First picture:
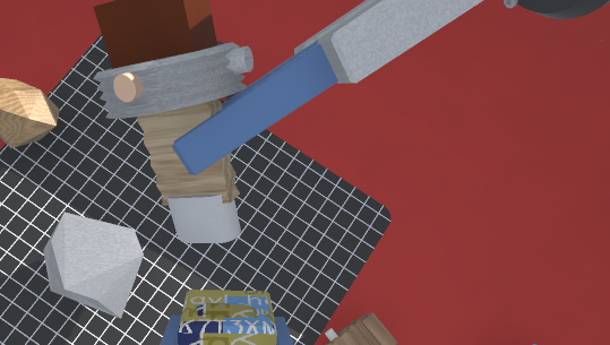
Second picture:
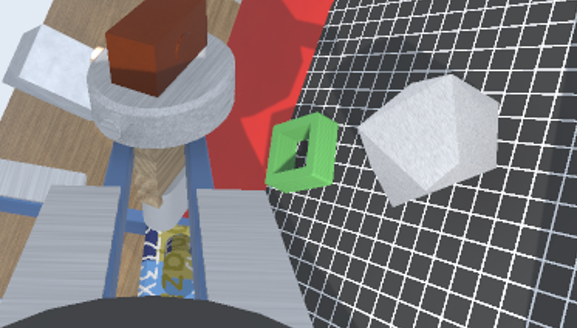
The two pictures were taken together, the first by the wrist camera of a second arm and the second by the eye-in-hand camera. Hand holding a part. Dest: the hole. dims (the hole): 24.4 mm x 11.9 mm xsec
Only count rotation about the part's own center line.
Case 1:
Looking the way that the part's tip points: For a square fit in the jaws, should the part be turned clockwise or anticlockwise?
anticlockwise
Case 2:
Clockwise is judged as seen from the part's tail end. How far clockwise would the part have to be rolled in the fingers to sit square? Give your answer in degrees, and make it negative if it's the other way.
-29
